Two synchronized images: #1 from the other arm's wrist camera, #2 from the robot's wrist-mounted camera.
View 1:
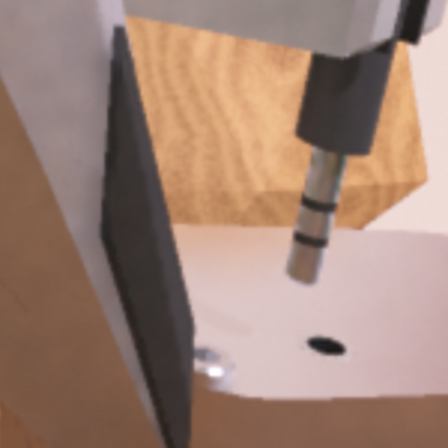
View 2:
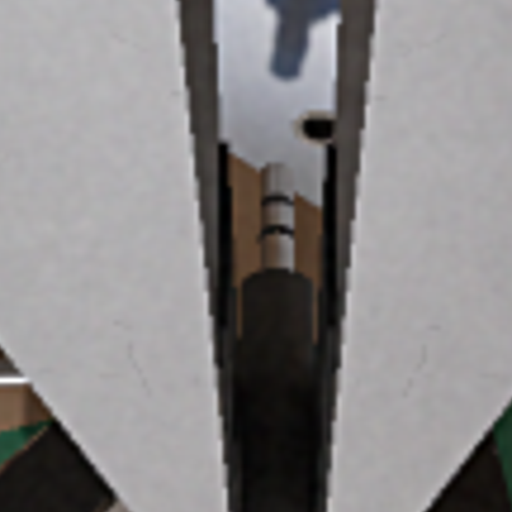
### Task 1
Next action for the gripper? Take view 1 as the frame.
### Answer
Swing the held part's back end 5 deg closer to the camera, pivoting on its tip. Move the held part 4 mm right and 3 mm farther from the camera. Then push it straight in.

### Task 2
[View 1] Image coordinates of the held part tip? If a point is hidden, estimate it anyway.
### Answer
x=300, y=281

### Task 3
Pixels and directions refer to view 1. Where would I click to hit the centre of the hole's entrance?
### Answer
x=326, y=346

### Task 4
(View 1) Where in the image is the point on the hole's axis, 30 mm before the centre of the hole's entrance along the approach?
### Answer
x=393, y=59

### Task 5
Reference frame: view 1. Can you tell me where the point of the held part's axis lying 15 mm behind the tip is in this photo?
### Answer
x=335, y=132

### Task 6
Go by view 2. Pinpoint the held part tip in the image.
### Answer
x=277, y=169

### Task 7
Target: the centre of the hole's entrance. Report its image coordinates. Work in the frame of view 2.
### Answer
x=320, y=128

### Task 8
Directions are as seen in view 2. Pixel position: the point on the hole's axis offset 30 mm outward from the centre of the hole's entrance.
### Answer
x=296, y=386

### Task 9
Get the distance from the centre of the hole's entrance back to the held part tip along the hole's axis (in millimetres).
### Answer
7

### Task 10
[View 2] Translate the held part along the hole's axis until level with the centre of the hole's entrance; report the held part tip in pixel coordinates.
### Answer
x=283, y=107

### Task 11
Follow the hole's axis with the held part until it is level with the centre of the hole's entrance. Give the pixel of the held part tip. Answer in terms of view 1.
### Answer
x=286, y=349

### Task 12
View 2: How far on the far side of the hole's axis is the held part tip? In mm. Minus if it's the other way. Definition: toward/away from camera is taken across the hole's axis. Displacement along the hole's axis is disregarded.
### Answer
-3

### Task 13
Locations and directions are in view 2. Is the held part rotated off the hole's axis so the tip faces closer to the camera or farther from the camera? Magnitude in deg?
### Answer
2 deg farther

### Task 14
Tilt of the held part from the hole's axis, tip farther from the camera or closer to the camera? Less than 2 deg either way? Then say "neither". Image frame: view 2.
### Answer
neither
